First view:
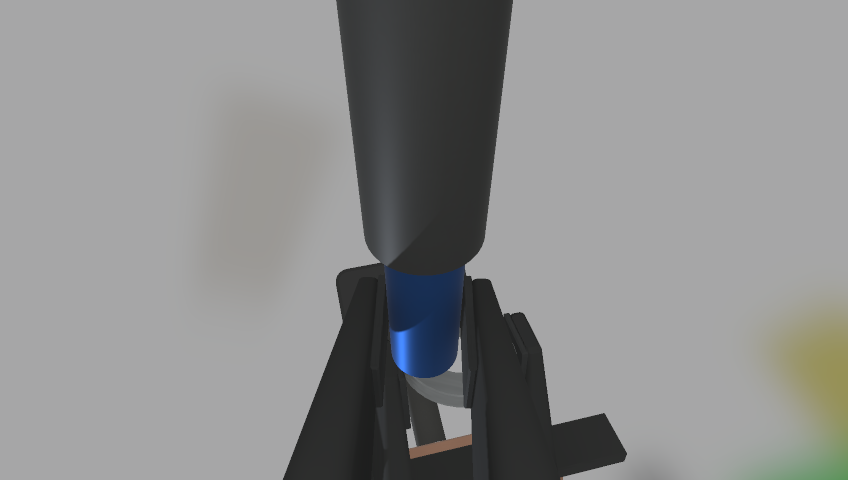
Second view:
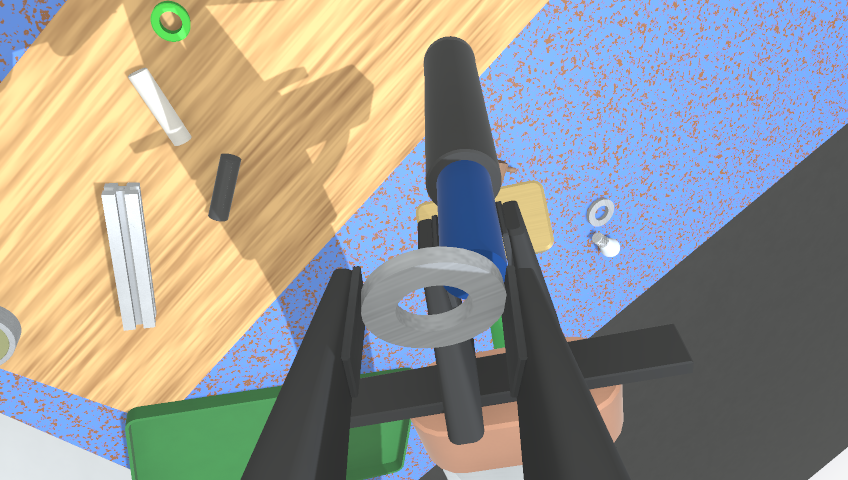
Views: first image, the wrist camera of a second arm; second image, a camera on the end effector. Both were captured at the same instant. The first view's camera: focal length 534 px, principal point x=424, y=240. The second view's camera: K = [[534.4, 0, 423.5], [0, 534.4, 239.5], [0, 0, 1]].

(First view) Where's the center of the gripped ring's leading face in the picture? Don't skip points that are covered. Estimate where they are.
x=458, y=348
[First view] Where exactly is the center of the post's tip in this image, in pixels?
x=424, y=348
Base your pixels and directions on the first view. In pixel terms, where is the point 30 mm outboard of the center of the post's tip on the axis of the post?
x=424, y=408
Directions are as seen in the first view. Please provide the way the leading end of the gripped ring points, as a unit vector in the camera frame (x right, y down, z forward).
[0.05, -0.81, -0.59]
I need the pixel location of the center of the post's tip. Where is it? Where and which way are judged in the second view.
x=474, y=275
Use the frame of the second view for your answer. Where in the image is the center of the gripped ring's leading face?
x=432, y=293
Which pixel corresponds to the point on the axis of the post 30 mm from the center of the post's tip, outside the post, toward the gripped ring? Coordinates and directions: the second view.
x=487, y=387
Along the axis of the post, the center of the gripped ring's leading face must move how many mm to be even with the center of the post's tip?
9.5 mm
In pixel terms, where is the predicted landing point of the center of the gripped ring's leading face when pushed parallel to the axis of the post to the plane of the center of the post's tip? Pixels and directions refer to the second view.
x=431, y=262
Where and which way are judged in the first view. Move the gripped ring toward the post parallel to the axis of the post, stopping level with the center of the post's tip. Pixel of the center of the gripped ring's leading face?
x=460, y=326
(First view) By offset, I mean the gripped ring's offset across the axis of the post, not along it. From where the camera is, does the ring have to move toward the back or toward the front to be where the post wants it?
front
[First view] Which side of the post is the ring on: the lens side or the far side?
the far side
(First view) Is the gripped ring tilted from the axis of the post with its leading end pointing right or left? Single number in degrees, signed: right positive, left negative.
2
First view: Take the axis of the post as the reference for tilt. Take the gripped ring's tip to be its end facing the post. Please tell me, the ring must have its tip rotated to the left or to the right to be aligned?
To the left.
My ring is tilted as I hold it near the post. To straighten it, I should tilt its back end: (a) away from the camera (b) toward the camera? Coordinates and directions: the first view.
a
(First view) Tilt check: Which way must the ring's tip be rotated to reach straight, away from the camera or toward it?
The tip must be rotated 11° toward the camera.
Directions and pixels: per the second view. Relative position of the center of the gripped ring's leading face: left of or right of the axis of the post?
Left
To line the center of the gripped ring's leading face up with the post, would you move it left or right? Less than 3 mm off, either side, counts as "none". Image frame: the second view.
Right
